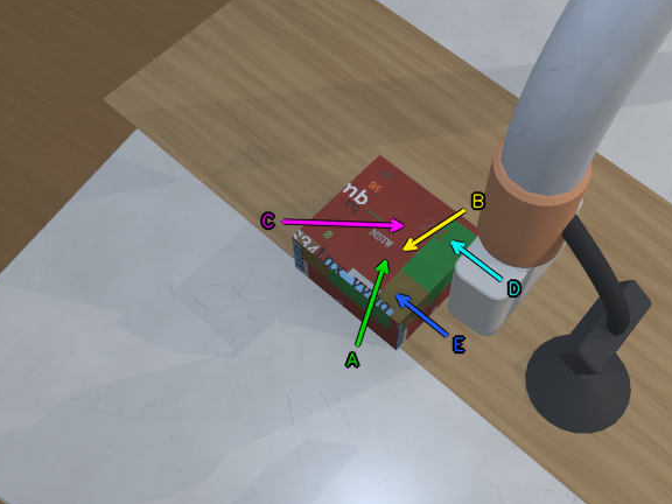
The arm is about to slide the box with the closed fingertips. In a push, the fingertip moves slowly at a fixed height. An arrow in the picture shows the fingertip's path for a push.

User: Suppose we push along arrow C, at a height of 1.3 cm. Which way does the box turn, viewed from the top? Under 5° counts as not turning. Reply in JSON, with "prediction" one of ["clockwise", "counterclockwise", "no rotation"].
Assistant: {"prediction": "clockwise"}
